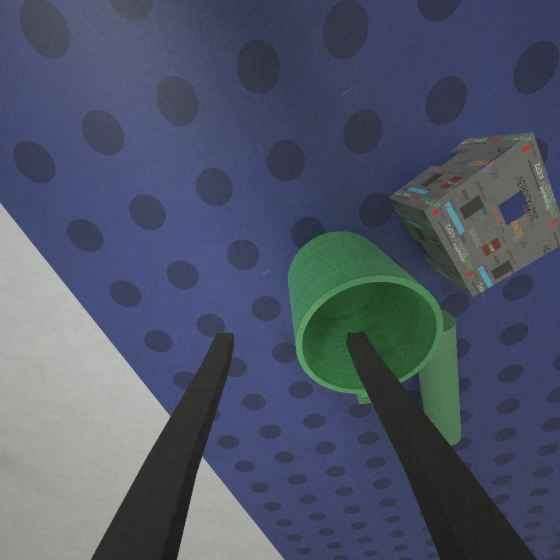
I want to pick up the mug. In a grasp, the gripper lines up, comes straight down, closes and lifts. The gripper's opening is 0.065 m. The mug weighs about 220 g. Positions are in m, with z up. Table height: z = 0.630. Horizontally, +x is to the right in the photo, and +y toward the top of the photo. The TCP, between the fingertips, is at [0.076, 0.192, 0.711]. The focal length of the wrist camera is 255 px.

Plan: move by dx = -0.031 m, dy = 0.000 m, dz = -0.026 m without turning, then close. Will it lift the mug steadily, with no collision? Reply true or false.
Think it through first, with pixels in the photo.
Open fingertips: [192, 314] and [290, 313]
Their height above the table: 0.055 m
Way in: a finger hits the mug at [295, 343].
Answer: false

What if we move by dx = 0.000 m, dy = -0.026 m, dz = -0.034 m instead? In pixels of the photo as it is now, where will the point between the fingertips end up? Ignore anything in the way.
[287, 338]

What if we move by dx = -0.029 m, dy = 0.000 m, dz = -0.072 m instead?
[249, 283]

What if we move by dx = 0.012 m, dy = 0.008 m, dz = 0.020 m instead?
[318, 352]

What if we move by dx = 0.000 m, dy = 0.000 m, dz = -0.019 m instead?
[288, 319]

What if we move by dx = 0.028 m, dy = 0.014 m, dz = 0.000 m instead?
[341, 317]

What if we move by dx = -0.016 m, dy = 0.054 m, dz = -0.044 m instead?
[263, 228]

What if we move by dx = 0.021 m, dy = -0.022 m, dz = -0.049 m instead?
[312, 320]
